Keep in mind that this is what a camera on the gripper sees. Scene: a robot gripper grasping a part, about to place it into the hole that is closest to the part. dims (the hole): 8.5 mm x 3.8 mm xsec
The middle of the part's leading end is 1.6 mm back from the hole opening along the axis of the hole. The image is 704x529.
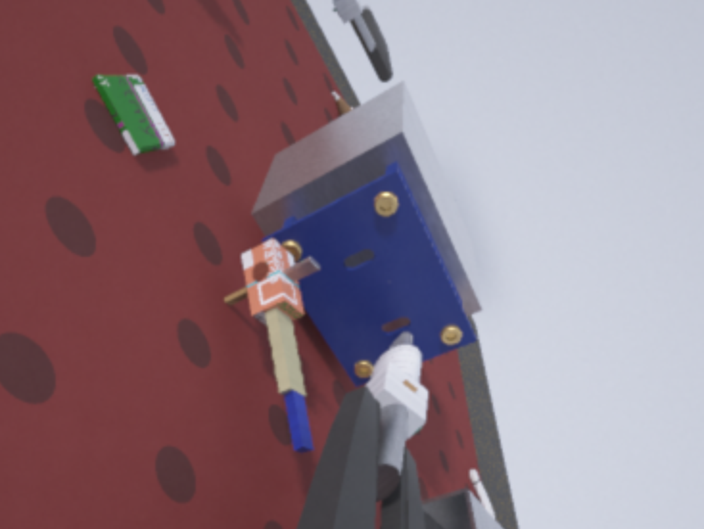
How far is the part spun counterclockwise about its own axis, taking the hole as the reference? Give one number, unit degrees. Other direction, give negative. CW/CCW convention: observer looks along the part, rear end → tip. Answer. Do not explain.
24.2
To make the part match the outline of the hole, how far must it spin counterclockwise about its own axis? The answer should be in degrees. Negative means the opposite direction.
-24.2
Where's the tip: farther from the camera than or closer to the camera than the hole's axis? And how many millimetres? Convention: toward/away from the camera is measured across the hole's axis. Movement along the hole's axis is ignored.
farther, 3.1 mm
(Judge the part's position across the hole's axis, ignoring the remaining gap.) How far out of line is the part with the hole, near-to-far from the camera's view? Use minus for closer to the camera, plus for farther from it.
+3.1 mm
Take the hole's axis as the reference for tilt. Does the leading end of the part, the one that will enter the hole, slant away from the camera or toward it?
away
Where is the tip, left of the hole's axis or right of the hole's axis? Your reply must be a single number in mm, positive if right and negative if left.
1.7
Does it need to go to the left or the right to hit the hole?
left
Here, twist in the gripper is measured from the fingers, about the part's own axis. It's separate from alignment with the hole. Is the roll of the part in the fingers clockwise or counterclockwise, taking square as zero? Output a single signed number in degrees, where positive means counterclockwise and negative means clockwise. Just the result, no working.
24.2
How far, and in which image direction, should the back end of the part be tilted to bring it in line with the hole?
4.1° to the right
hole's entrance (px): (395, 326)
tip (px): (401, 339)
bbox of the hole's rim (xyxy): [381, 316, 410, 335]
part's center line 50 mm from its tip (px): (383, 439)
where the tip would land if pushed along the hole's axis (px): (401, 335)
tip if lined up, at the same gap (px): (395, 329)
